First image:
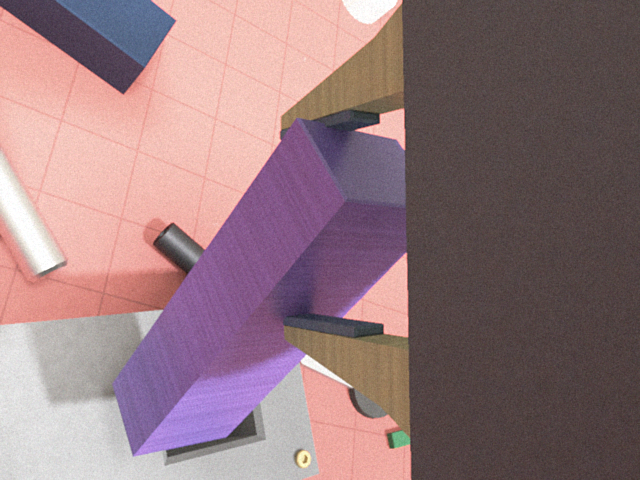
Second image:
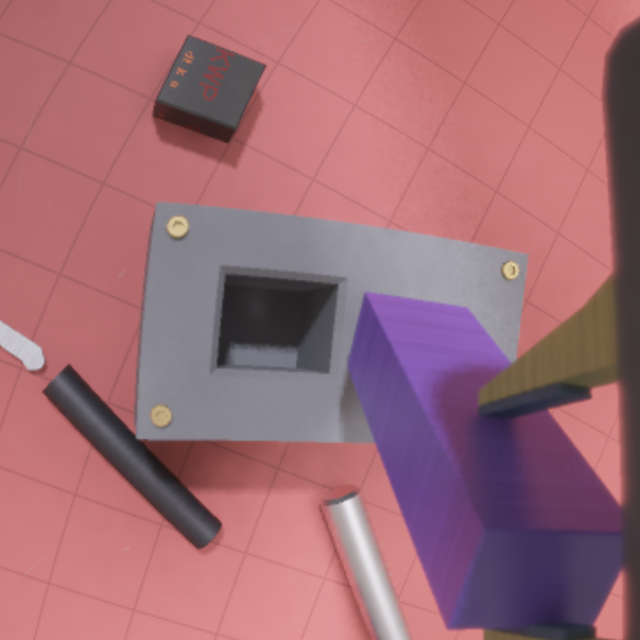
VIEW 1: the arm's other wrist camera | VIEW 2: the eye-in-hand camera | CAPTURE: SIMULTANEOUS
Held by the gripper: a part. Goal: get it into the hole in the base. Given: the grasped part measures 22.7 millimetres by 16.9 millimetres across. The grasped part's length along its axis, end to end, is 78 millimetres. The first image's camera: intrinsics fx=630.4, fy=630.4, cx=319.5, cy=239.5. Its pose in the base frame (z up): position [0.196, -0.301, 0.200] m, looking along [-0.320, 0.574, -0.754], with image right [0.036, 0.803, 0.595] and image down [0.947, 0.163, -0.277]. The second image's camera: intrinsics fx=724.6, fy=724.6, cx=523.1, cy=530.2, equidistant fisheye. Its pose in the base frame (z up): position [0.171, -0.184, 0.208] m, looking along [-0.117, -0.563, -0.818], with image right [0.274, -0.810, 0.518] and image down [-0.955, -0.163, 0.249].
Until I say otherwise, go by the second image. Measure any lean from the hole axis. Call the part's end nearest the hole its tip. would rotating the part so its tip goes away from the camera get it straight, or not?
no

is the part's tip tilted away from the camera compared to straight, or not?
yes

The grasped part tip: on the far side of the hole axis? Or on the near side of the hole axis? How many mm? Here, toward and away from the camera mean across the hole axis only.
22.4 mm to the far side

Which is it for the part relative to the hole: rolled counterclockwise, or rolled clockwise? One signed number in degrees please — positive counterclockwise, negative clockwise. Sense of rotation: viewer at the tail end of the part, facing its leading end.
-1

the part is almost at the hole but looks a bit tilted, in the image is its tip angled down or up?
its tip is angled up.

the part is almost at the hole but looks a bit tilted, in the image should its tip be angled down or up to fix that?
its tip should be angled down.

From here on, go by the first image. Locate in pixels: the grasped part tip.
(169, 412)

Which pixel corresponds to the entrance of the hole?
(211, 404)

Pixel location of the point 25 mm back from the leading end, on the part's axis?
(220, 351)

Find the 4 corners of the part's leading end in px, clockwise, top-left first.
(111, 384), (201, 373), (225, 438), (132, 457)

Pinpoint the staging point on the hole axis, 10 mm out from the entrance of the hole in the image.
(228, 401)

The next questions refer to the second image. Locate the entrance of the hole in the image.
(279, 324)

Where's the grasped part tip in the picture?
(406, 335)

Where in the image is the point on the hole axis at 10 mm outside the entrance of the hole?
(289, 323)

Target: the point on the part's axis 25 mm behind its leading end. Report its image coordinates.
(436, 389)

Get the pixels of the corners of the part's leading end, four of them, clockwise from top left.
(364, 290), (467, 306), (445, 376), (346, 364)

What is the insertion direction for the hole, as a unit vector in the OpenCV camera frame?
[-0.52, -0.25, 0.82]

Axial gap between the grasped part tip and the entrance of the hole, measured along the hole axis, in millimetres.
23.6 mm

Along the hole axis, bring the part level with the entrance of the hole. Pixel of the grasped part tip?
(370, 334)

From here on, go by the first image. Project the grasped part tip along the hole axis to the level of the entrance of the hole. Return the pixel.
(130, 418)
